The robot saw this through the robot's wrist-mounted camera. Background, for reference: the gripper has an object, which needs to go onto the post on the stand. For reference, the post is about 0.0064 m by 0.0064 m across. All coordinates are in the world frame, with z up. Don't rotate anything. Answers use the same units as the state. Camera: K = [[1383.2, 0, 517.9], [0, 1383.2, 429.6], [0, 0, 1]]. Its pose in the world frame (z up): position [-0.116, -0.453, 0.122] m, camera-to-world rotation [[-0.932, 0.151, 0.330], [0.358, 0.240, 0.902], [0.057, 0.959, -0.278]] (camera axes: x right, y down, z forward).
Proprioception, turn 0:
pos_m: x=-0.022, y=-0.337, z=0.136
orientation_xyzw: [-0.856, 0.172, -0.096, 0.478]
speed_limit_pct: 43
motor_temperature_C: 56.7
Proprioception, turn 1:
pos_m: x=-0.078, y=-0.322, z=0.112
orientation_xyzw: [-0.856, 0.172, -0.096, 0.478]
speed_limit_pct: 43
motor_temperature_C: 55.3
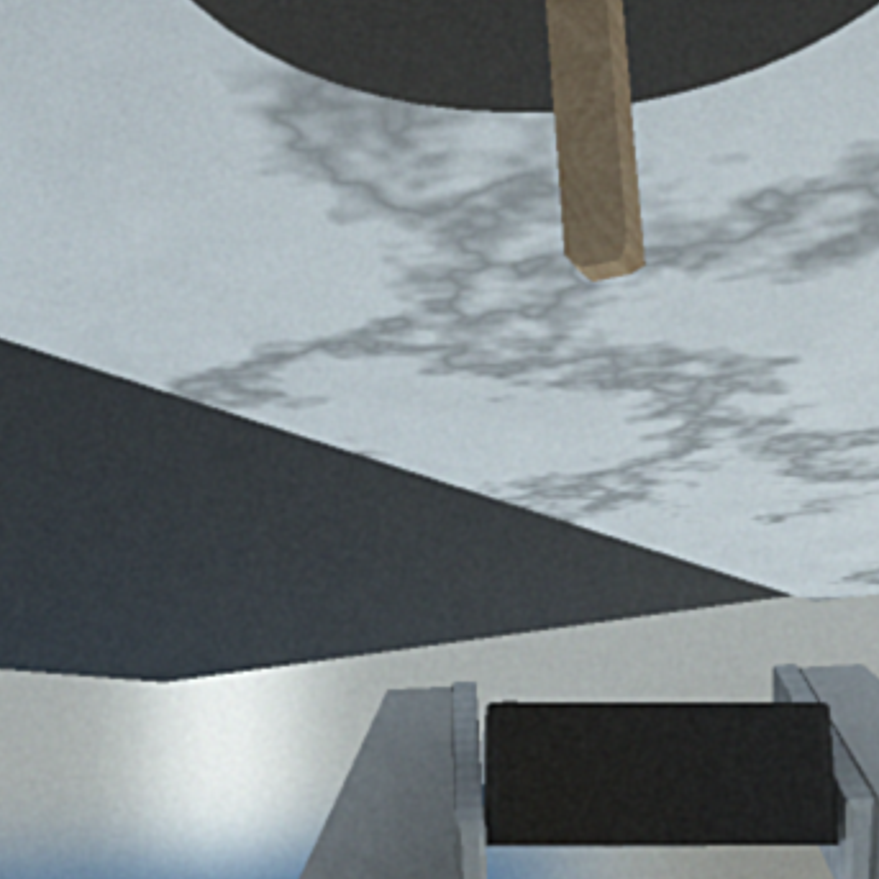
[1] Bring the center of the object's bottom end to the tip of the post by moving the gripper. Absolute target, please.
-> x=-0.078, y=-0.322, z=0.069

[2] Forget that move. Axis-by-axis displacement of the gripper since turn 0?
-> x=-0.056, y=0.015, z=-0.024

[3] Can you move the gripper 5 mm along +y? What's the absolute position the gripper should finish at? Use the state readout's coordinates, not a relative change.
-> x=-0.078, y=-0.317, z=0.112
